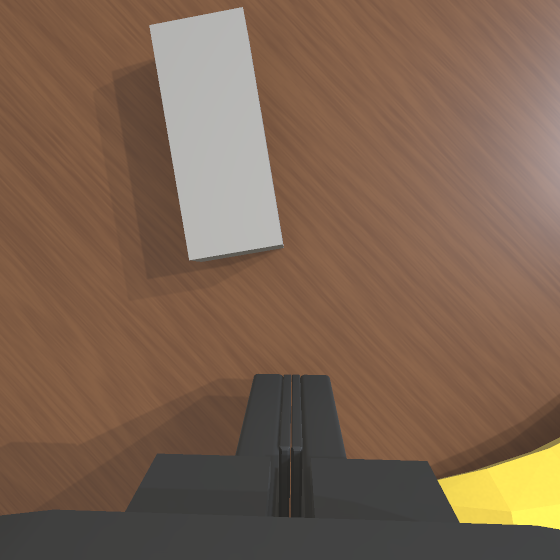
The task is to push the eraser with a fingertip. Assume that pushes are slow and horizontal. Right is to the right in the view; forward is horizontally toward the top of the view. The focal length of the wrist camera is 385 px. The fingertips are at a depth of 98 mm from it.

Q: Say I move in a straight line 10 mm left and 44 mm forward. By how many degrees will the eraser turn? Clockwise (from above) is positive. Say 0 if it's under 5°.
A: 0

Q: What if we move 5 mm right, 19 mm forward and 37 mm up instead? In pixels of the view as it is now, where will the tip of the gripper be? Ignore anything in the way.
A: (323, 373)

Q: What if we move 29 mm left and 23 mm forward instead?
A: (178, 318)
